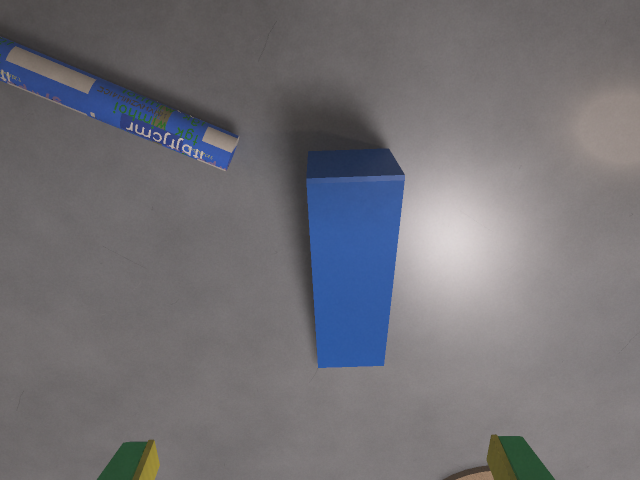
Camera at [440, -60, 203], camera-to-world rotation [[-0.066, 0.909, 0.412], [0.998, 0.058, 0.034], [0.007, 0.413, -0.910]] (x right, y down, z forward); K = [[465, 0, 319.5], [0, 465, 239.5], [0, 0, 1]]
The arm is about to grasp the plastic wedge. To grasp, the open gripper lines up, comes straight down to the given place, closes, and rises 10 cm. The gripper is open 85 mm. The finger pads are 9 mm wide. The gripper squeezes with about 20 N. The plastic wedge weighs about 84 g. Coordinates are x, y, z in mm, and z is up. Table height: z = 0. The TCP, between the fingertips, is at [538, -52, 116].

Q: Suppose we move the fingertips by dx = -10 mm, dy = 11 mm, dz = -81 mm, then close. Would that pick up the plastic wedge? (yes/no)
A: no

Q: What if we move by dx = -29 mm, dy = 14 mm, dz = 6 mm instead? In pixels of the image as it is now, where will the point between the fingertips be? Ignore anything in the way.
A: [396, 378]

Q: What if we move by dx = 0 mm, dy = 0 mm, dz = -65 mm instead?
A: [320, 310]

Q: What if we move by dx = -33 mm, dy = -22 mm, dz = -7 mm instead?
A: [242, 322]

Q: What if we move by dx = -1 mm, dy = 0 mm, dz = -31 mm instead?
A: [321, 365]

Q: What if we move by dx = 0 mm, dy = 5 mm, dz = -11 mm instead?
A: [339, 416]
